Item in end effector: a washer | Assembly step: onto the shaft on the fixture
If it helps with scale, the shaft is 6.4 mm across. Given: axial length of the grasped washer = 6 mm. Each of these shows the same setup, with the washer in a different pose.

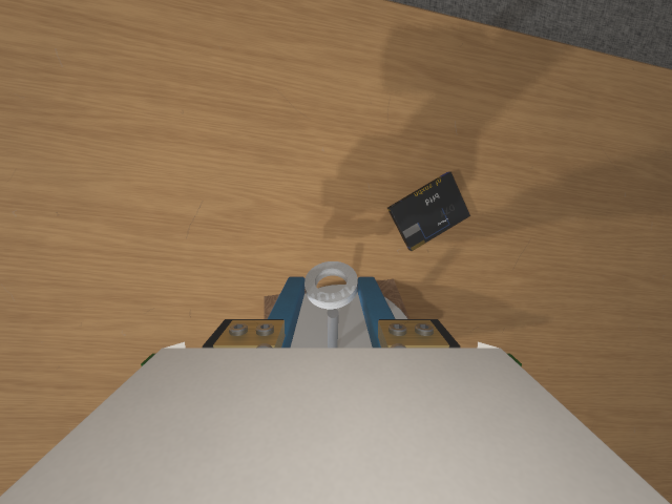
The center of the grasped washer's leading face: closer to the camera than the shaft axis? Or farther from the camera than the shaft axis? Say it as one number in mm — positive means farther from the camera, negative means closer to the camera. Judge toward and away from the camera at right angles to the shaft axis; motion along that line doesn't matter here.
13.8
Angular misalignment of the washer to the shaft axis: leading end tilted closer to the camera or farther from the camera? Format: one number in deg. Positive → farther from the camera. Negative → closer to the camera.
-2.5
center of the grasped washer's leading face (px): x=331, y=287
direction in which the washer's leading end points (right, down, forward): [0.08, 0.74, 0.67]

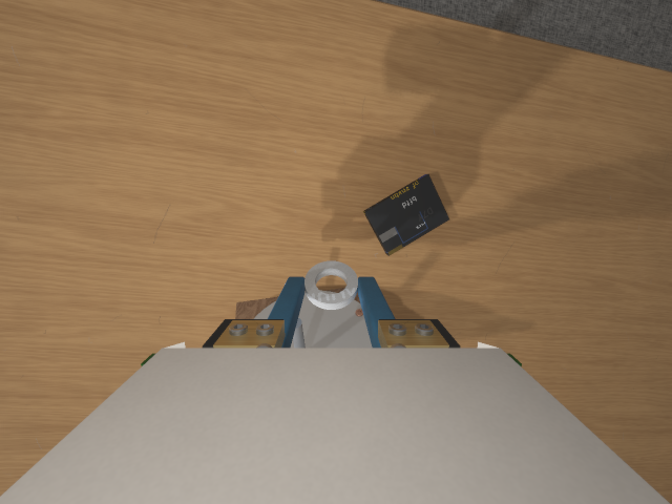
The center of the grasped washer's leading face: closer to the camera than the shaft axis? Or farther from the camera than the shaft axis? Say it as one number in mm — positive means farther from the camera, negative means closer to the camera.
19.0
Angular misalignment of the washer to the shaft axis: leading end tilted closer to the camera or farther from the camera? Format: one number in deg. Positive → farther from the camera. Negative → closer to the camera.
0.0
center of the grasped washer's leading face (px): x=331, y=287
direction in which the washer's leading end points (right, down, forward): [0.00, 0.71, 0.70]

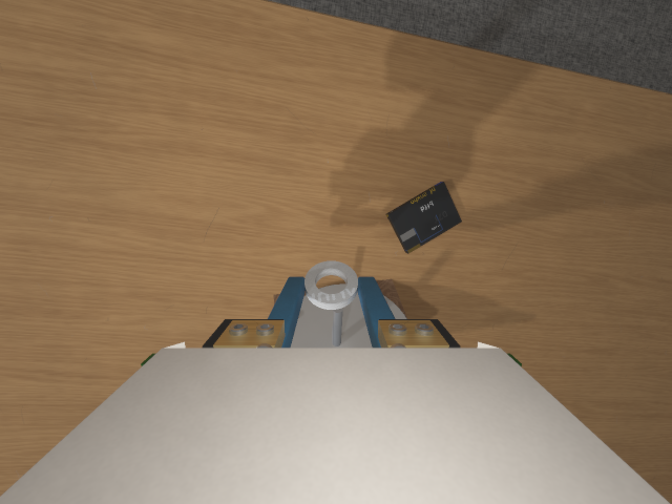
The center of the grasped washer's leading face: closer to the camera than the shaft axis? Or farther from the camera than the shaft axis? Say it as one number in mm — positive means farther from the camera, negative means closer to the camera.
-0.2
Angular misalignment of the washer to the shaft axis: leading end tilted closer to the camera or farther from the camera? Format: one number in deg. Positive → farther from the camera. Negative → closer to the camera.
0.2
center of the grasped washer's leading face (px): x=331, y=287
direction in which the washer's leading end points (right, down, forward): [0.00, 0.71, 0.70]

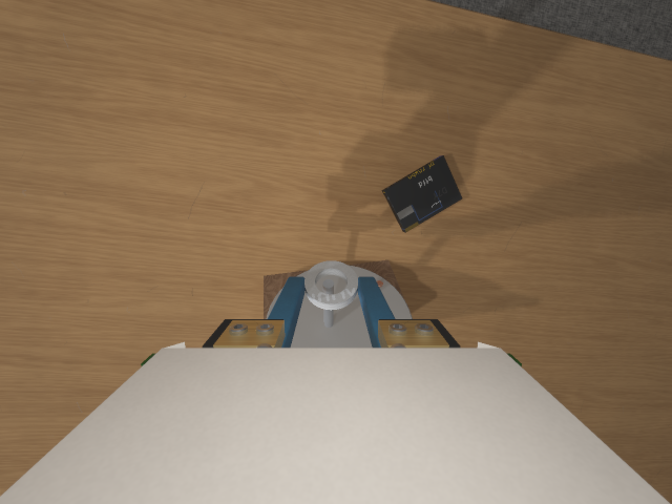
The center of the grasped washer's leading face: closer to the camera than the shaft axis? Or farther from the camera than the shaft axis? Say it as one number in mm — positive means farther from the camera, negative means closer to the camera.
-3.0
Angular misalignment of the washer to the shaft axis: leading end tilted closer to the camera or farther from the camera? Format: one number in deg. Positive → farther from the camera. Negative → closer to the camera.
0.4
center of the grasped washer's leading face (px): x=331, y=287
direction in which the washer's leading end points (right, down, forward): [0.00, 0.70, 0.71]

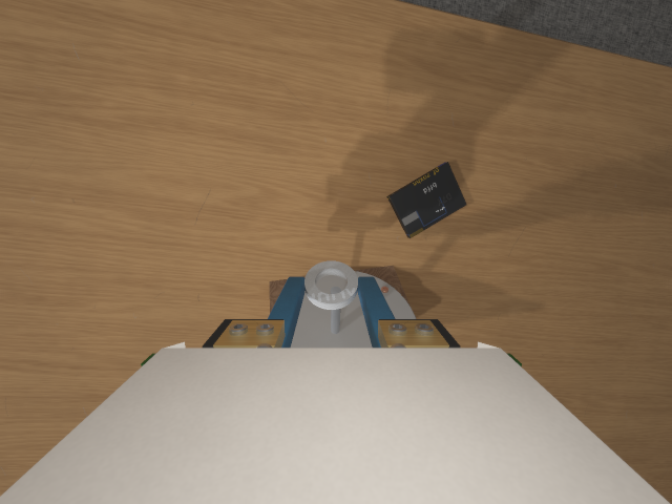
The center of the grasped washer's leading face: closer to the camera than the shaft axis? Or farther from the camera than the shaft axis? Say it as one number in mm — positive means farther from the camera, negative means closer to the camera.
-0.8
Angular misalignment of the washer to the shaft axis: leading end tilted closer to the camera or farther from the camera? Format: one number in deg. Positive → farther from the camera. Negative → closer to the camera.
0.0
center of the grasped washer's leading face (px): x=331, y=287
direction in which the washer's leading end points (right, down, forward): [0.00, 0.71, 0.70]

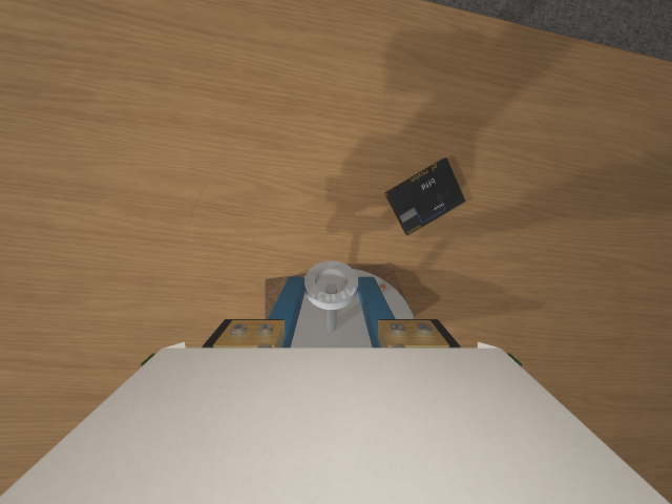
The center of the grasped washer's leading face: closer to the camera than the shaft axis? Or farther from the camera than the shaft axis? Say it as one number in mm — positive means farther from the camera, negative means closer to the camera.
0.0
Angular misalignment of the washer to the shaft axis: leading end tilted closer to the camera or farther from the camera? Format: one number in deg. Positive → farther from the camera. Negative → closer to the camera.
0.0
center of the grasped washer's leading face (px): x=331, y=287
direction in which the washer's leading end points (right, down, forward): [0.00, 0.71, 0.70]

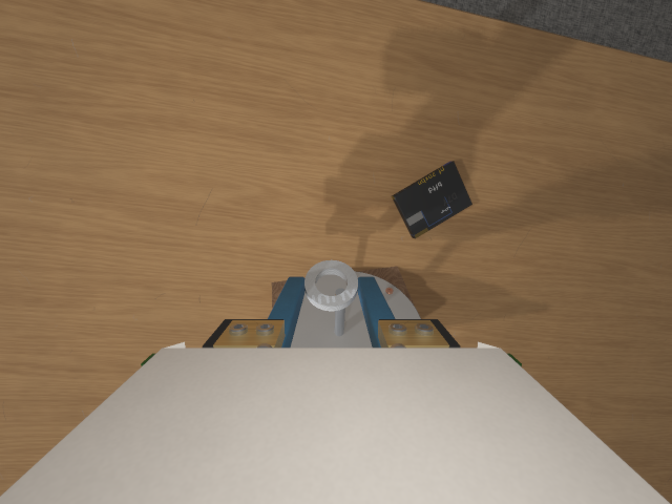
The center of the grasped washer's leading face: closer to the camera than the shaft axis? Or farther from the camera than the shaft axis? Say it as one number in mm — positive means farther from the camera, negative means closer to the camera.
2.3
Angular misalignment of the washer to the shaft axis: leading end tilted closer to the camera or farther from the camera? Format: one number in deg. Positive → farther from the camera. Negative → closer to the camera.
5.6
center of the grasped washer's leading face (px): x=331, y=287
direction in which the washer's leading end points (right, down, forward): [-0.01, 0.64, 0.77]

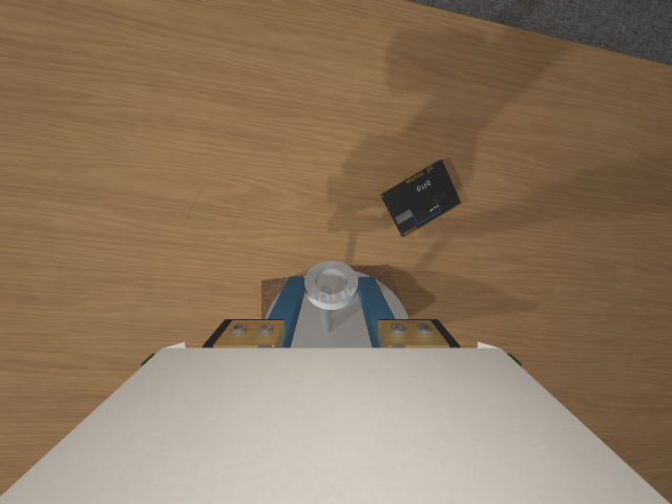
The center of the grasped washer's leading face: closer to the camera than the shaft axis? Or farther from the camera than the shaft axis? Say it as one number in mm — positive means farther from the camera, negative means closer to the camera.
-0.2
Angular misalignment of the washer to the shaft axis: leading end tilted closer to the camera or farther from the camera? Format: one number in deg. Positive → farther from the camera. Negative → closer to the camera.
0.0
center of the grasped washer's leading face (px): x=331, y=287
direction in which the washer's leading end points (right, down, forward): [0.00, 0.71, 0.70]
